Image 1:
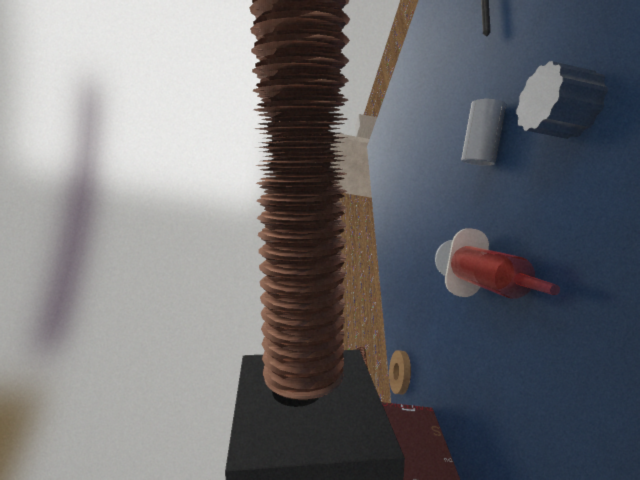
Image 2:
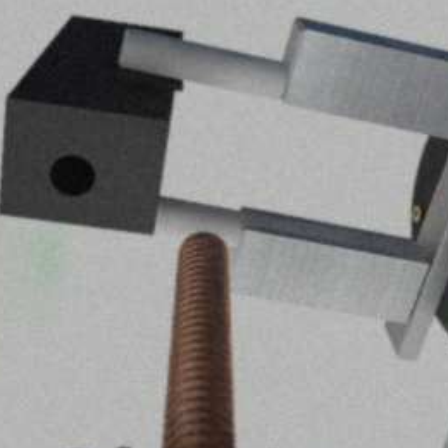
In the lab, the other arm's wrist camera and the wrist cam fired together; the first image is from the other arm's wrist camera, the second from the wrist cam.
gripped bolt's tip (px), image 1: (303, 376)
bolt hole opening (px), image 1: (297, 390)
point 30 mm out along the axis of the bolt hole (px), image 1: (295, 250)
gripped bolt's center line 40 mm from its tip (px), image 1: (299, 14)
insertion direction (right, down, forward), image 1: [0.01, 0.97, 0.23]
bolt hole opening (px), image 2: (72, 175)
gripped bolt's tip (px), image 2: (203, 252)
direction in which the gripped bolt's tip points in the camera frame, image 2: [0.00, -0.30, 0.96]
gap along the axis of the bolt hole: 22.0 mm
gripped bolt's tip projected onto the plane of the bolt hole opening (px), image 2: (204, 196)

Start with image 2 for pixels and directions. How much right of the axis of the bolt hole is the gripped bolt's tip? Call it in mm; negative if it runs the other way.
29.8
